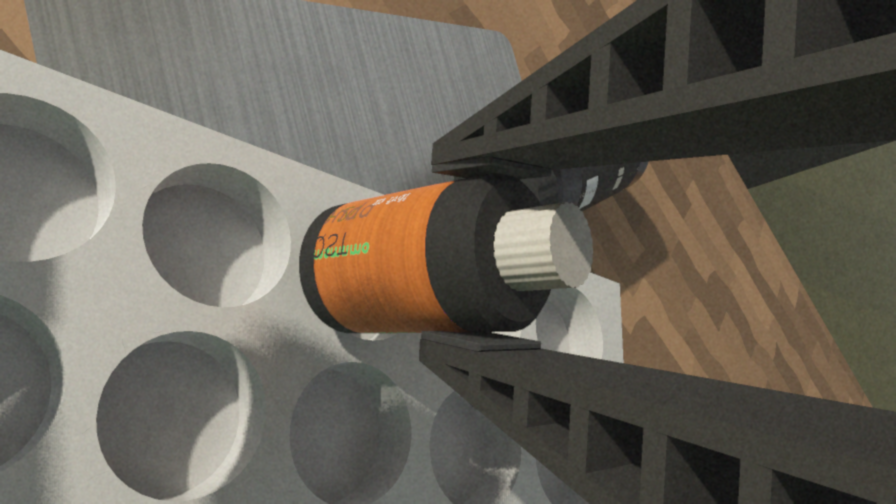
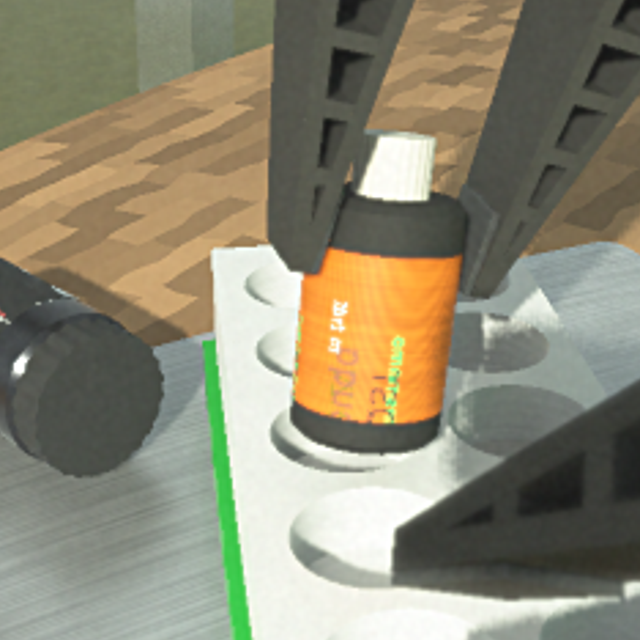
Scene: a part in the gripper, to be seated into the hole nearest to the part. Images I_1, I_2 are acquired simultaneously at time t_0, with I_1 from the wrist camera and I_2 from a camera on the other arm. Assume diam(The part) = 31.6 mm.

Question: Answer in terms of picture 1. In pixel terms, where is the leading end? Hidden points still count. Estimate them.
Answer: (346, 269)

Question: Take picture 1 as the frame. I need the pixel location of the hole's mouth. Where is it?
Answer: (369, 276)

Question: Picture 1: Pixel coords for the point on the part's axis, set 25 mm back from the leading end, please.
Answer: (420, 261)

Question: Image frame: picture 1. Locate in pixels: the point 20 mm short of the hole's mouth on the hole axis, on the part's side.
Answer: (415, 257)

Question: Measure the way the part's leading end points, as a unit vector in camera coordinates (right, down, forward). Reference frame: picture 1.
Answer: [-0.76, 0.09, 0.65]

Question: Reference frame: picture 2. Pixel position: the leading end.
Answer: (363, 432)

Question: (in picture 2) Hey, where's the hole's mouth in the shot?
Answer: (346, 431)

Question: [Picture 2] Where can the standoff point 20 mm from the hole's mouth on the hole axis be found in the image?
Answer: (347, 350)

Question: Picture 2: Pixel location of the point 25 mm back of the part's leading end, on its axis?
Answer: (375, 317)

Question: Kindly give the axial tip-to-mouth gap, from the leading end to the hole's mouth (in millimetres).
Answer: 6 mm

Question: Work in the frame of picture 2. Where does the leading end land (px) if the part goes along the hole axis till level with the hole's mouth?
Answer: (363, 454)

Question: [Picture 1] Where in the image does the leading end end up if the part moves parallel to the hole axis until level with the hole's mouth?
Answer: (335, 274)

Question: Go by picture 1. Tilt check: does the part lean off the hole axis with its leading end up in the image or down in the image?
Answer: Up

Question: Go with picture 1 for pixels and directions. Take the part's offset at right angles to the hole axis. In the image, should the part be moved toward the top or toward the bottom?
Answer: Bottom

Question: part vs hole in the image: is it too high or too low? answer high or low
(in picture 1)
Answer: high

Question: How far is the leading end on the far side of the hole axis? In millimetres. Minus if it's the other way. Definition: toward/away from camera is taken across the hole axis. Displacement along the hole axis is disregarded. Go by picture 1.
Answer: -10

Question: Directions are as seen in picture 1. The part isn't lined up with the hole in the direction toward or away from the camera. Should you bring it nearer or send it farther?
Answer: Farther

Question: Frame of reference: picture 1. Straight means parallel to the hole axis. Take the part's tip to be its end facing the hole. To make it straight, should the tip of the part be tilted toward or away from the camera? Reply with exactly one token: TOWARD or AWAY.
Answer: AWAY

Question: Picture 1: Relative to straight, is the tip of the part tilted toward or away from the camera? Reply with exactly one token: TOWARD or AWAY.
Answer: TOWARD
